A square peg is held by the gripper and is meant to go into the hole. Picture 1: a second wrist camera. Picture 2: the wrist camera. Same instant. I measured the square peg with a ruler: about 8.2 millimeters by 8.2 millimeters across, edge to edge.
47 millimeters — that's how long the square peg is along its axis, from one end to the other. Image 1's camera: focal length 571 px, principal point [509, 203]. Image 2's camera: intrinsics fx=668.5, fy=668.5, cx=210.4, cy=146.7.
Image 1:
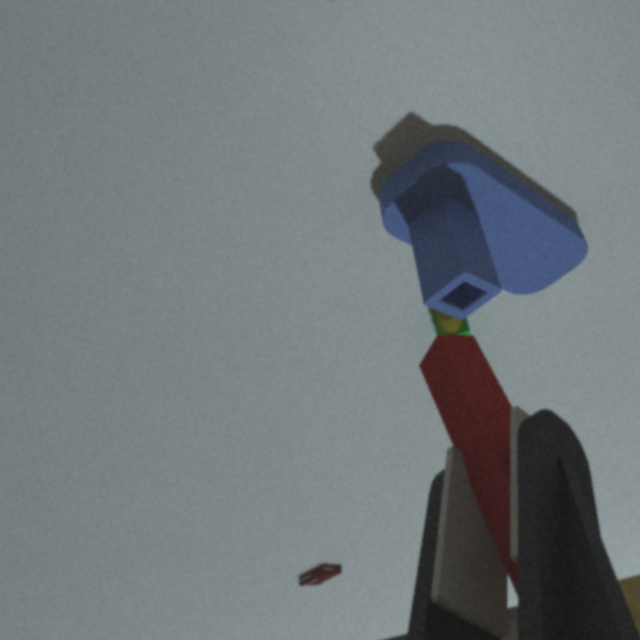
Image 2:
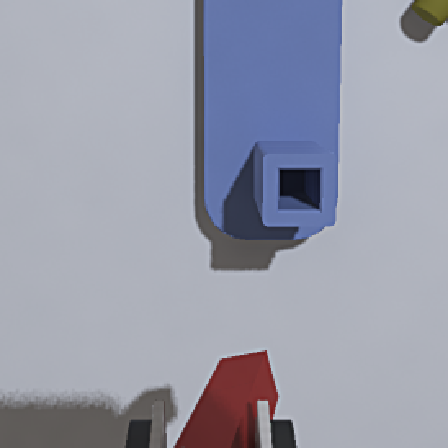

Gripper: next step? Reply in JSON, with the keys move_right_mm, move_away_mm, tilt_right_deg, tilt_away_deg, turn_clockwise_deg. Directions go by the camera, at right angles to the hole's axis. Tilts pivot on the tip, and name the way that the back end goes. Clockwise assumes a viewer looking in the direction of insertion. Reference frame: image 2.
{"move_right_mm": 20.1, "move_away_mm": -21.9, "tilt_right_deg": 11, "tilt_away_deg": 6, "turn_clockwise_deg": 16}

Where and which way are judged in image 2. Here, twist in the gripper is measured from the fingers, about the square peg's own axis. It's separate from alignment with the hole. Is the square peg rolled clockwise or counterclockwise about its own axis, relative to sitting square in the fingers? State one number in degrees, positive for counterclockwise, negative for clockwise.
16

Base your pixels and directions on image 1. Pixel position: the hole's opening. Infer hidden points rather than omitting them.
[463, 296]

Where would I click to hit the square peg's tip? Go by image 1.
[446, 350]

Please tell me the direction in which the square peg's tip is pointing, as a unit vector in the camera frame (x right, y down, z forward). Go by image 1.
[-0.44, -0.58, 0.69]

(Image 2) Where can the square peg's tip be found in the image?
[249, 377]

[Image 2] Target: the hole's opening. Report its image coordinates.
[299, 190]

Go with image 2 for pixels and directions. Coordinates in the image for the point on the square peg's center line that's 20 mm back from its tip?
[227, 434]

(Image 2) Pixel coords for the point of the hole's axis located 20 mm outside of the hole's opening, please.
[314, 209]

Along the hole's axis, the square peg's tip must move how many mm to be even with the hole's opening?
30.1 mm

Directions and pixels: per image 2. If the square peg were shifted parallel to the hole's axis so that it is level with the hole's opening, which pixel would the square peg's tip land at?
[241, 314]

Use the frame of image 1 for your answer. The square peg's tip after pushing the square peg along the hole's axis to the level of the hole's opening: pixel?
[420, 232]
